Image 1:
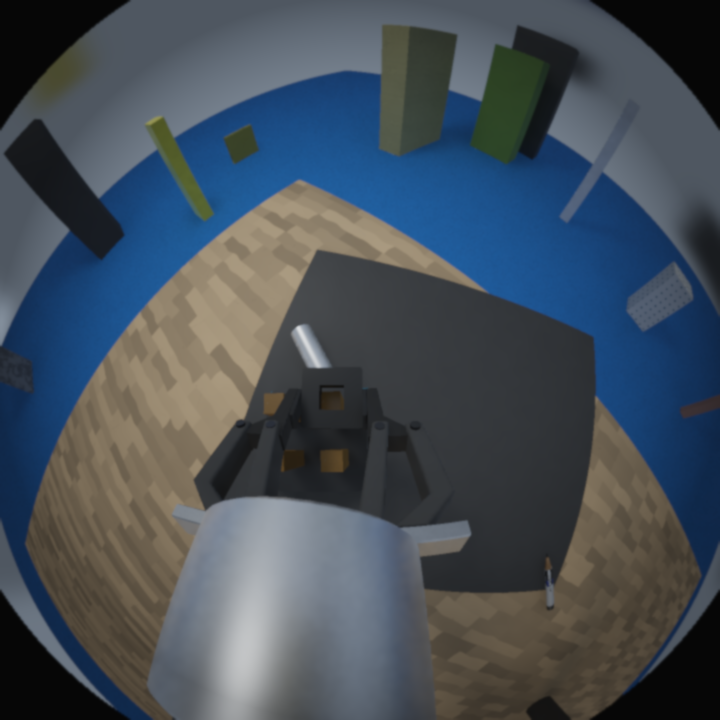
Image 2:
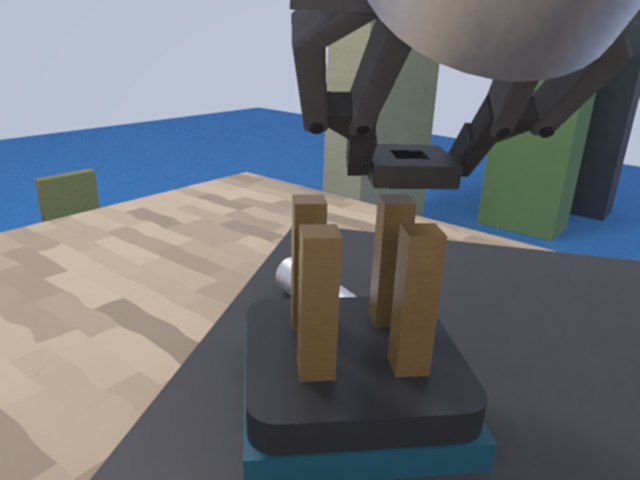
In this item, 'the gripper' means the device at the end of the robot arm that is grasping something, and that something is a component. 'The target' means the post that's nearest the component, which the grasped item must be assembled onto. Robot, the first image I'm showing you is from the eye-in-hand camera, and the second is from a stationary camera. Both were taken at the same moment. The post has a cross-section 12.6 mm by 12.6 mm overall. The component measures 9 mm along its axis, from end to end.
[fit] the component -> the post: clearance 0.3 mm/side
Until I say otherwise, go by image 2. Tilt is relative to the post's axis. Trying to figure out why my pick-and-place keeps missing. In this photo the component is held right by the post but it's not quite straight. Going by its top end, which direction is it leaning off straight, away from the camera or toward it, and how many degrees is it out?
Toward the camera, 2.0°
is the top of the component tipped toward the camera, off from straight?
yes
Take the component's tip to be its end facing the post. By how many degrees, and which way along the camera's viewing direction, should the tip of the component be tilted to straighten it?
2.0° toward the camera
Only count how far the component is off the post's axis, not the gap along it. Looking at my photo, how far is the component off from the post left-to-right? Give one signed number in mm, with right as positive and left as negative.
+3 mm
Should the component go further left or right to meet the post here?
left
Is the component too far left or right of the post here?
right
